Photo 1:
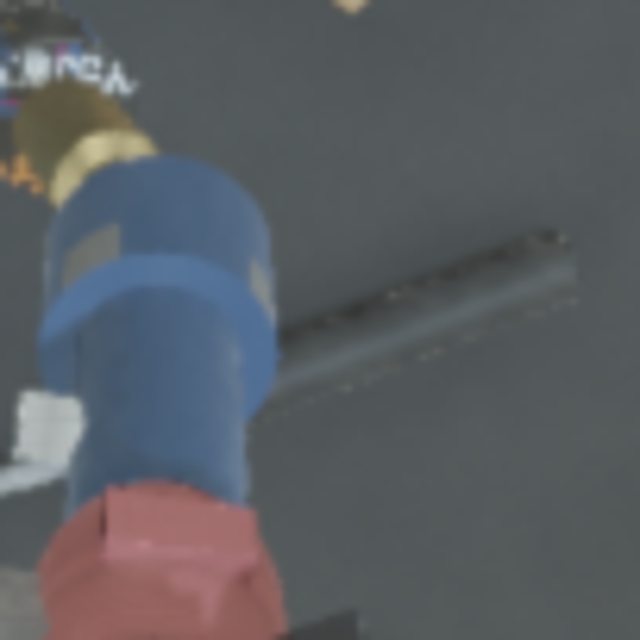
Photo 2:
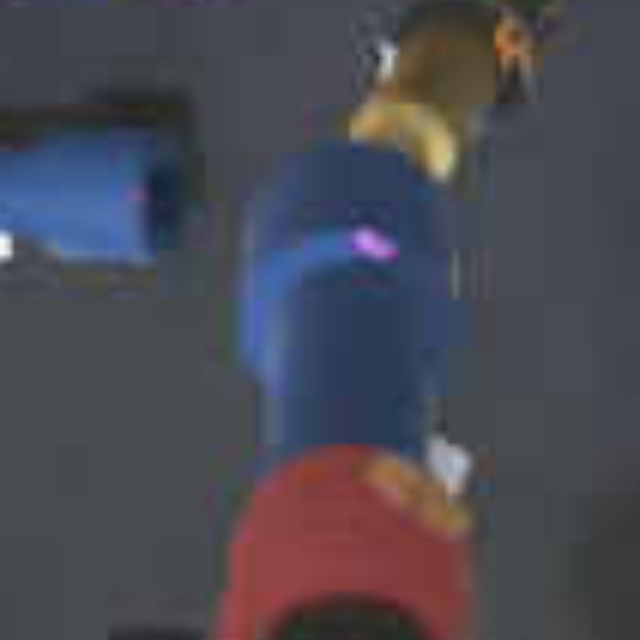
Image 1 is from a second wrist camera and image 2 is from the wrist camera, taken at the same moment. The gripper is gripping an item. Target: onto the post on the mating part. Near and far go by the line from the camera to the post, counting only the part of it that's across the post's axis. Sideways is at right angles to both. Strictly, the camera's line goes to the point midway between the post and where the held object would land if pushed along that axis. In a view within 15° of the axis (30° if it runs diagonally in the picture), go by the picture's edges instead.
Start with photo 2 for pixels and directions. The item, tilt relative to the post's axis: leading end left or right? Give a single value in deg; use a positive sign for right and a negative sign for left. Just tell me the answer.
-15
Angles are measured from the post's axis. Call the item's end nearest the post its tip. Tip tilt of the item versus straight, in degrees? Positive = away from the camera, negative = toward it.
+8°
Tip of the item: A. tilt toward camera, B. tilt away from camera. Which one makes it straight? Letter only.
A
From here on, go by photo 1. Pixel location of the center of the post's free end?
[115, 193]
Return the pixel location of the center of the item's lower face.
[158, 251]
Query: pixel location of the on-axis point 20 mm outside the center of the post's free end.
[174, 273]
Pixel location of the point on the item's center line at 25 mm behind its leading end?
[157, 412]
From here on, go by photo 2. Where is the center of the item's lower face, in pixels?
[350, 230]
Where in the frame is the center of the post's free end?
[395, 157]
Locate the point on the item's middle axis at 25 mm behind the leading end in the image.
[349, 380]
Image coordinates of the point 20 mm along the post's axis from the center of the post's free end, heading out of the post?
[333, 256]
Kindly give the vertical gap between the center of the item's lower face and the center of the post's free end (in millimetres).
14.9 mm
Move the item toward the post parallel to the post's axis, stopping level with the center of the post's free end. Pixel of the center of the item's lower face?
[395, 157]
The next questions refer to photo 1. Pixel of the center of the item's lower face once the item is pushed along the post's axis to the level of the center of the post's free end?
[115, 193]
